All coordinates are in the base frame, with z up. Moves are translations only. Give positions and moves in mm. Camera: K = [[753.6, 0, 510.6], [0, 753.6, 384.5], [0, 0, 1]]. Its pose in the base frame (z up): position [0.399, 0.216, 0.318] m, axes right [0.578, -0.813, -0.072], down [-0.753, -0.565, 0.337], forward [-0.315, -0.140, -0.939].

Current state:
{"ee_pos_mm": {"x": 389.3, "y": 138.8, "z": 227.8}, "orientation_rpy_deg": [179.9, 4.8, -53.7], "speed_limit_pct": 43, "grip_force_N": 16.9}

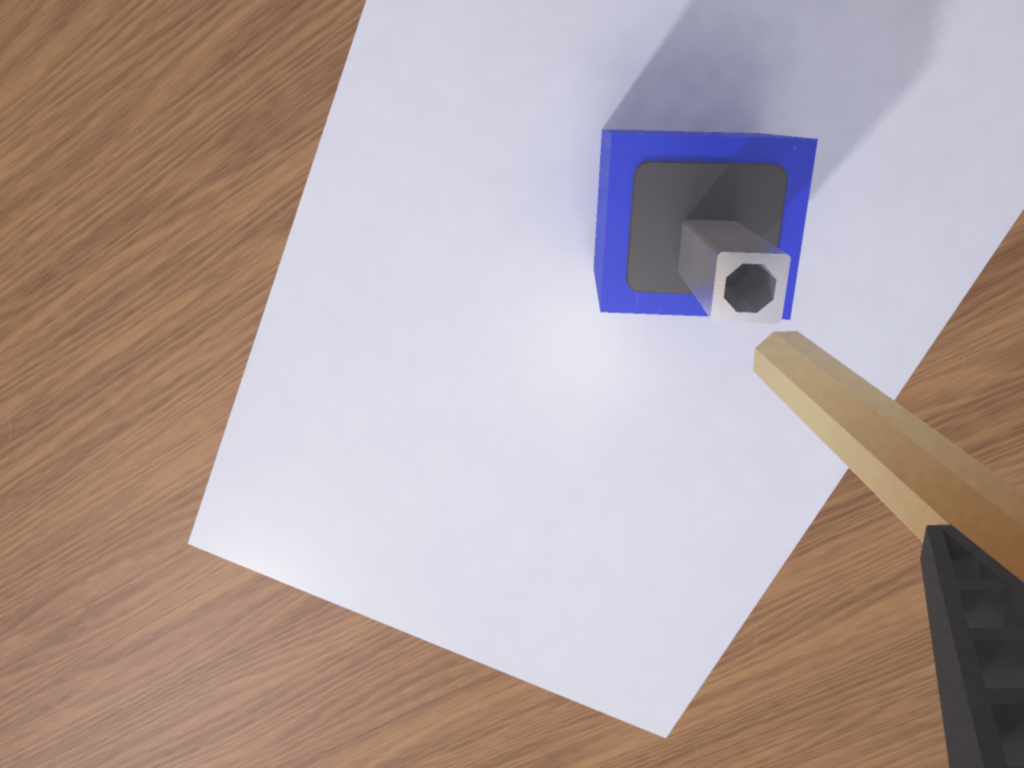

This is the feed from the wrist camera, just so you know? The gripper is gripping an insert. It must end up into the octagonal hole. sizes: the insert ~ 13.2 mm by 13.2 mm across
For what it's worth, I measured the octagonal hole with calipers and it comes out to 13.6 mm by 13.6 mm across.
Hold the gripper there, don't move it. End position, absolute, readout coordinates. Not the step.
{"x": 389.3, "y": 138.8, "z": 227.8}
